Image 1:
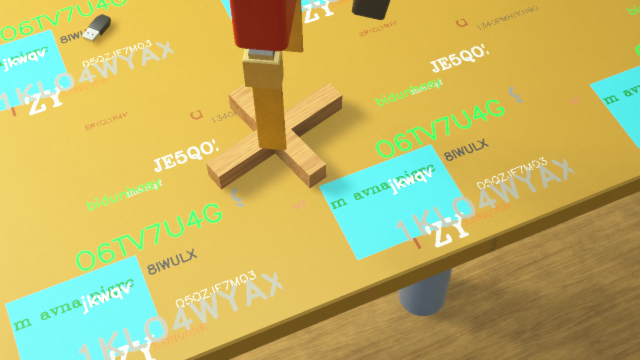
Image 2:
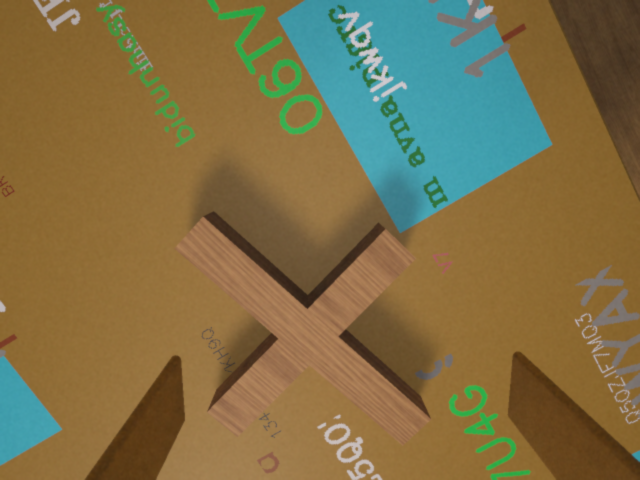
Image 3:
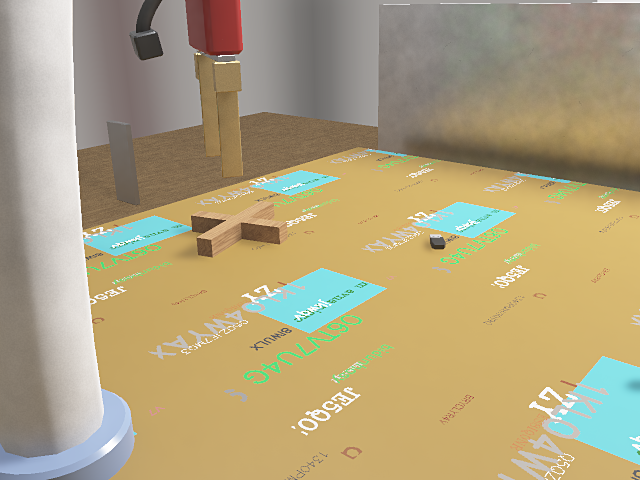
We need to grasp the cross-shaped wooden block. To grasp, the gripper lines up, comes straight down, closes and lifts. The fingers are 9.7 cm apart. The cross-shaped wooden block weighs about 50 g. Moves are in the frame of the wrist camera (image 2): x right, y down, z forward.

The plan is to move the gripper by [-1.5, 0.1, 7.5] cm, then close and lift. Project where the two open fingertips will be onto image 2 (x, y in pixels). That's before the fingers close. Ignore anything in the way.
[202, 335] and [408, 333]

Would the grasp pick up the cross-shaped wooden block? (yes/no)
yes
